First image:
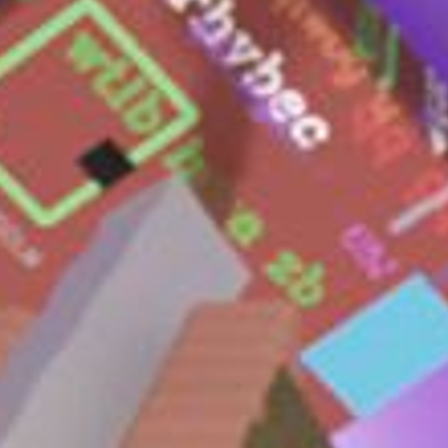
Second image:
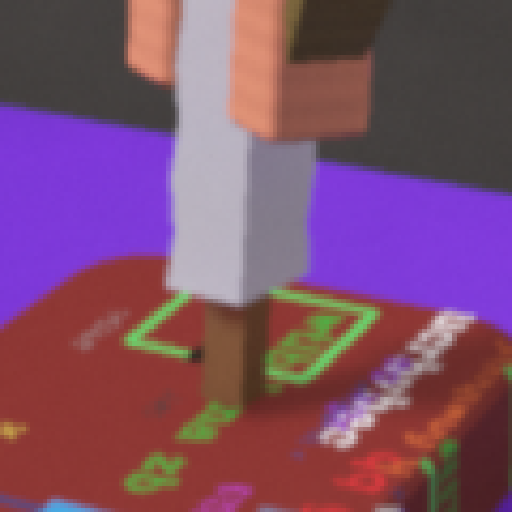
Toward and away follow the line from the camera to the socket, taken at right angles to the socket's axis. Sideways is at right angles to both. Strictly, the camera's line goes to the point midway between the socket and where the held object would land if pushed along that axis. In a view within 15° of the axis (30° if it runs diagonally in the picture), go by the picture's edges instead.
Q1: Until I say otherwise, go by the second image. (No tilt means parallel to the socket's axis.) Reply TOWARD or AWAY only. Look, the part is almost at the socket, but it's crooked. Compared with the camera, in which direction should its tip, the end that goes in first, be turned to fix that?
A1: AWAY

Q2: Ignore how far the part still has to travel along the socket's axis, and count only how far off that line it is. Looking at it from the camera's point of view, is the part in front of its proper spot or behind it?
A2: front

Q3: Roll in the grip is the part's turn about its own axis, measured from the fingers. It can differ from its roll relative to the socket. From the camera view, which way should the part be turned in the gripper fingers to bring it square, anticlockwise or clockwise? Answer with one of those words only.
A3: clockwise

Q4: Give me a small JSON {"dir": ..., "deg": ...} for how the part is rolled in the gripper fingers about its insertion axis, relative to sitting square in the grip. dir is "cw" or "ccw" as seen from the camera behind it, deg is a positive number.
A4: {"dir": "ccw", "deg": 30}

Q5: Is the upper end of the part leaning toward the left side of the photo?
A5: No

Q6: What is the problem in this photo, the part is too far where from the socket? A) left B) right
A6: B

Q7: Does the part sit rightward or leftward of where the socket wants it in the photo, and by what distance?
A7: Rightward, 1 mm

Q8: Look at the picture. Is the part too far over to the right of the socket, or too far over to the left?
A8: right
